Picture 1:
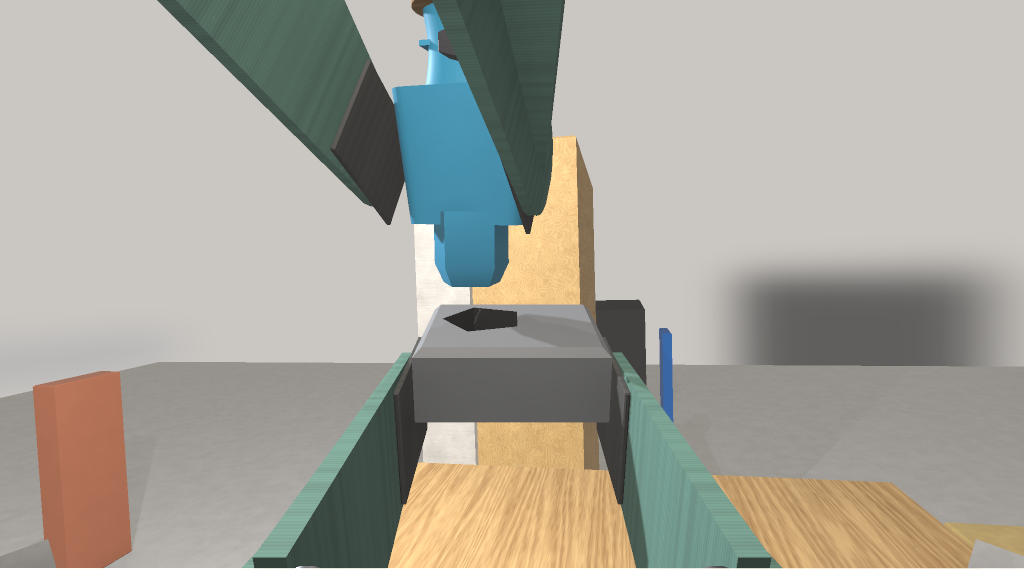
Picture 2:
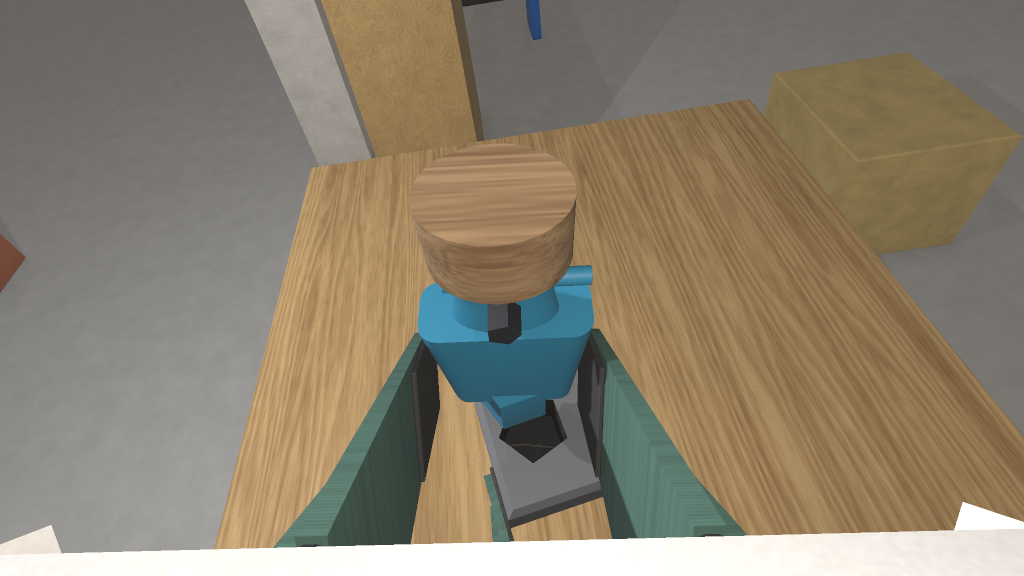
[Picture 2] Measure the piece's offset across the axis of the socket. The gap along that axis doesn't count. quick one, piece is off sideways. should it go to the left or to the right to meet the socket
to the right

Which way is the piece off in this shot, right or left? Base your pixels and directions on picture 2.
It's off to the left.

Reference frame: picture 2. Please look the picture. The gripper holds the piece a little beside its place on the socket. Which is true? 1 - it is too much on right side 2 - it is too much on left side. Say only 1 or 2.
2

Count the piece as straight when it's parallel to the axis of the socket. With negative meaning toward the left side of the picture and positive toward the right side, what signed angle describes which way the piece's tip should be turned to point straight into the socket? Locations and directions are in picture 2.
-2°

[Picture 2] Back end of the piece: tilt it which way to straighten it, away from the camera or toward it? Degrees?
Toward the camera, 5°

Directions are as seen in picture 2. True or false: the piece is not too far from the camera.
False

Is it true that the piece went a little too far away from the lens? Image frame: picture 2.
Yes

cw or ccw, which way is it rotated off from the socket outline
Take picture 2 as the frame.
cw
